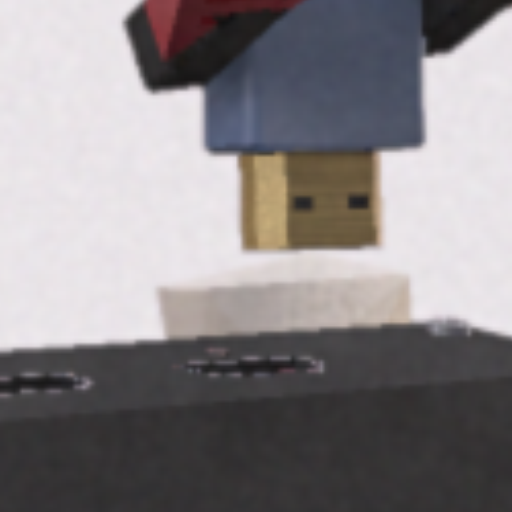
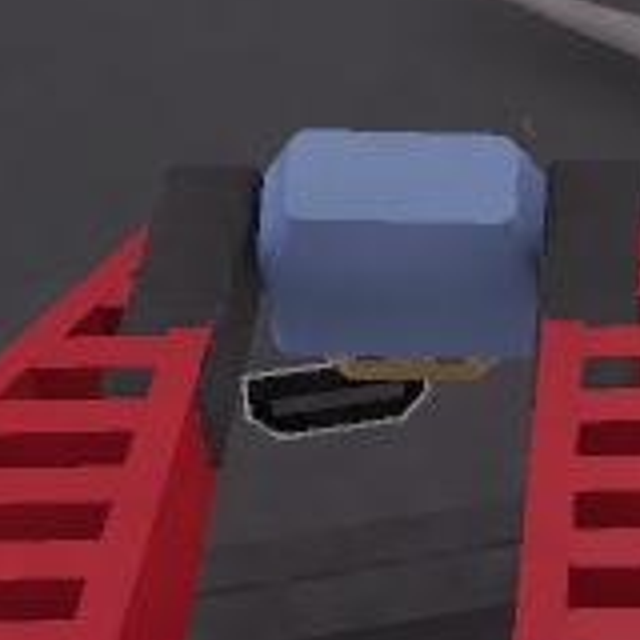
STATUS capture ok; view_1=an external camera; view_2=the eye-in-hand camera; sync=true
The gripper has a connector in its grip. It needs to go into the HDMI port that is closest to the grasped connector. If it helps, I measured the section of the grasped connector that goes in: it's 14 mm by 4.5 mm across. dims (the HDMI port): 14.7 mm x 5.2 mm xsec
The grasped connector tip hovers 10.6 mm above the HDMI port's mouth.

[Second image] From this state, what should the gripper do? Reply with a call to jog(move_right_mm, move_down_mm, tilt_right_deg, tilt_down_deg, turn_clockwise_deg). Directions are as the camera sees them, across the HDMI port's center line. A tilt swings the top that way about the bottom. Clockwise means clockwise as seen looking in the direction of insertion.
jog(-6.3, 1.2, 2, 11, -10)
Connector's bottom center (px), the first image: (318, 250)
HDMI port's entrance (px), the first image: (257, 366)
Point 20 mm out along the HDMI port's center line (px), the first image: (278, 148)
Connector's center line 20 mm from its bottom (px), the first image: (311, 31)
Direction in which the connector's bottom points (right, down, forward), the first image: [0.03, 1.00, 0.03]
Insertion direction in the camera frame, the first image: [-0.08, 0.98, 0.18]
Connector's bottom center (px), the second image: (412, 355)
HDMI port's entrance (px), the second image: (337, 396)
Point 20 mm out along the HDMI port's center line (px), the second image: (327, 339)
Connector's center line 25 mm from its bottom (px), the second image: (404, 208)
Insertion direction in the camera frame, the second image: [-0.15, 0.33, 0.93]
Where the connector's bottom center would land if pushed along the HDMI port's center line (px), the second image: (413, 384)
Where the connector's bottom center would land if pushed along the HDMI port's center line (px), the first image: (307, 362)
